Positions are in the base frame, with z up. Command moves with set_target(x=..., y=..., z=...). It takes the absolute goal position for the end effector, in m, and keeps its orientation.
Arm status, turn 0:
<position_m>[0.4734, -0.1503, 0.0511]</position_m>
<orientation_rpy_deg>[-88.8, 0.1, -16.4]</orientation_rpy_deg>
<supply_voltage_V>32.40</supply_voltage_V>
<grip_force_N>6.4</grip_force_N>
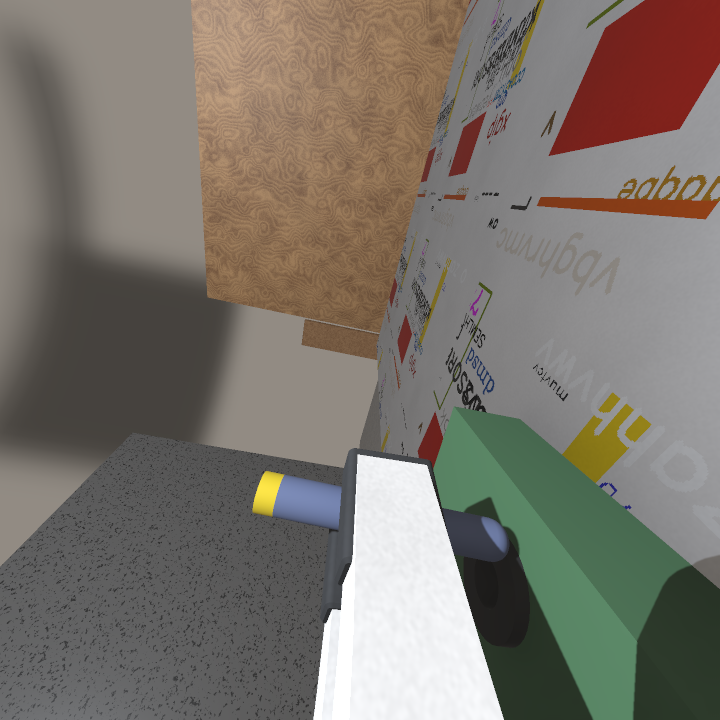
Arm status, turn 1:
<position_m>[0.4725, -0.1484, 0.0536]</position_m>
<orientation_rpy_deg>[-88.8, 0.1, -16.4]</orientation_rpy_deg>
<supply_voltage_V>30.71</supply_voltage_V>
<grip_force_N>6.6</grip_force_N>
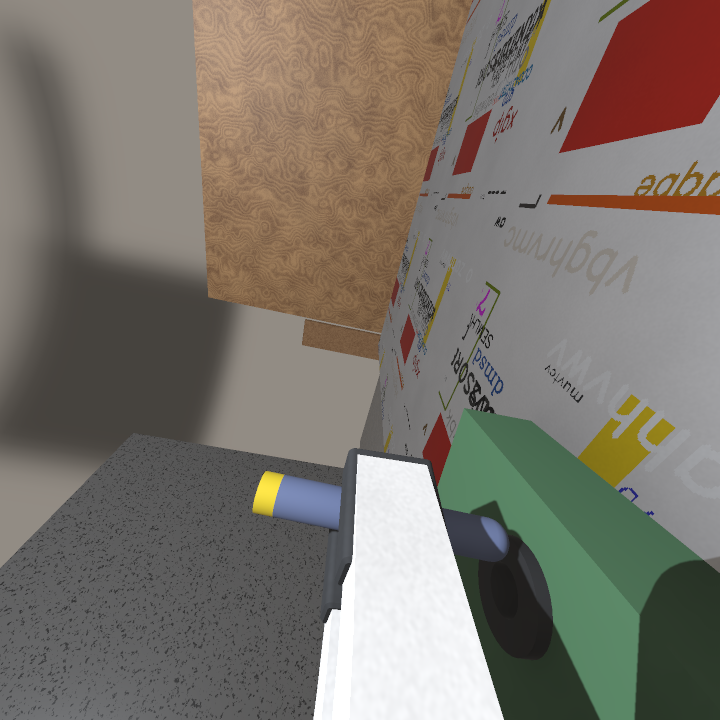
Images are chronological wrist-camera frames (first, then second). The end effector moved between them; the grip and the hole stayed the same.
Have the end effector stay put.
set_target(x=0.4725, y=-0.1484, z=0.0536)
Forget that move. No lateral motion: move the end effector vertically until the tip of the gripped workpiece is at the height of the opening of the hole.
set_target(x=0.4725, y=-0.1484, z=0.0509)
